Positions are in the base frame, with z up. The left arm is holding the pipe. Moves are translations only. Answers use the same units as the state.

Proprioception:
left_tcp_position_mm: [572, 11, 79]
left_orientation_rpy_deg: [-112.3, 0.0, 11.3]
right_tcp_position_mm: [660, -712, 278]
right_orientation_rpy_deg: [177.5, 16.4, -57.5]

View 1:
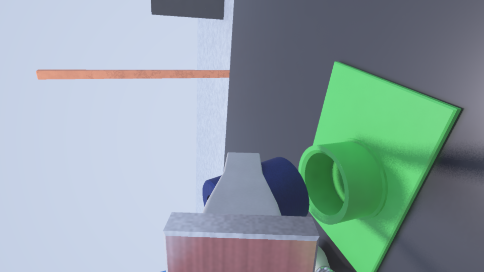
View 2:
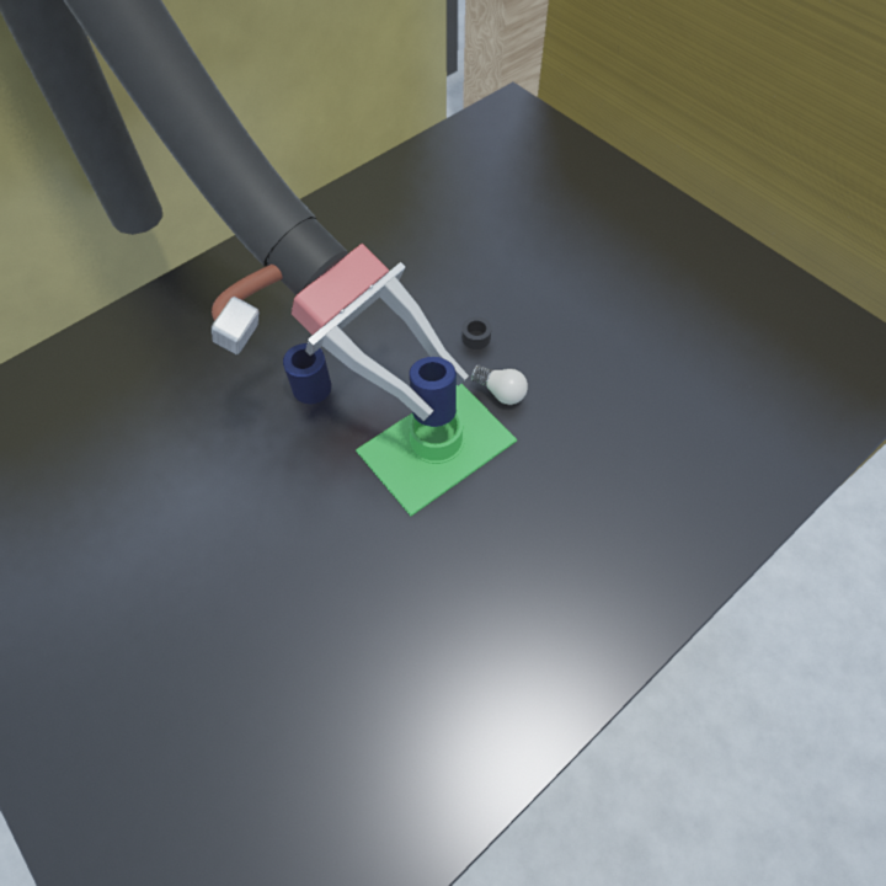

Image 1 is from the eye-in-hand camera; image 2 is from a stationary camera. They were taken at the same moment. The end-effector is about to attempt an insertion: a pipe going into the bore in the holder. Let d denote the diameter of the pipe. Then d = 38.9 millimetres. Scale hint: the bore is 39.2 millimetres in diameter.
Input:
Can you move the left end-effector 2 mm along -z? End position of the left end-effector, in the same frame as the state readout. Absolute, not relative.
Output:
[572, 11, 77]
